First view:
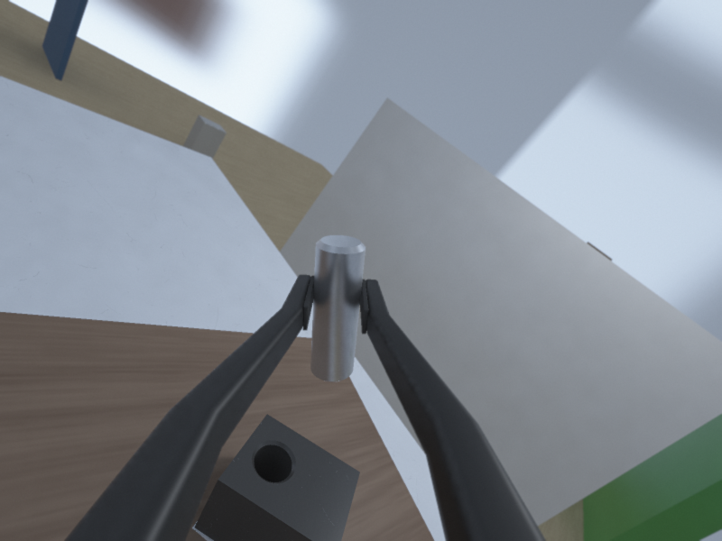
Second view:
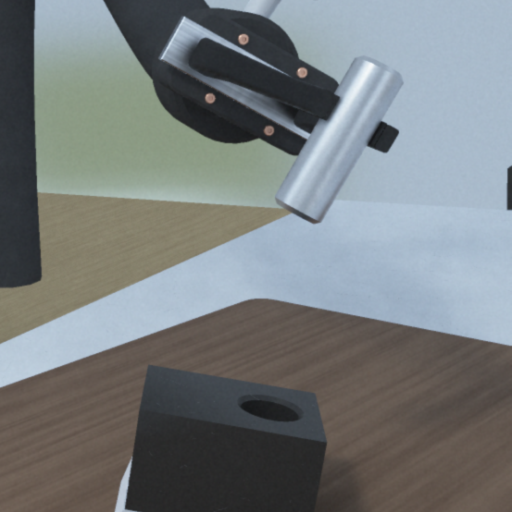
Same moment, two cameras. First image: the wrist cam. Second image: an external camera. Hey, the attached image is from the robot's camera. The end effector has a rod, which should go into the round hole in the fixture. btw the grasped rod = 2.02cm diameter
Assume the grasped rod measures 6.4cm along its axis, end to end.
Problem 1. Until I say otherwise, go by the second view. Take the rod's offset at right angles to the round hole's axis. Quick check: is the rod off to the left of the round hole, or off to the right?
It's off to the left.
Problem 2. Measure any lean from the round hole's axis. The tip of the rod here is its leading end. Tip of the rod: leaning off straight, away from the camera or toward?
Toward
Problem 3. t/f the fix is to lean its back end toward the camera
true
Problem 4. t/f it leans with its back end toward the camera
false
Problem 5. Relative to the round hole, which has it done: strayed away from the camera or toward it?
away
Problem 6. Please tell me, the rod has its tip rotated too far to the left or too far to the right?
Too far to the left.
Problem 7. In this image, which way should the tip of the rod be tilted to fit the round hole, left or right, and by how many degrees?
Right, 20.0 degrees
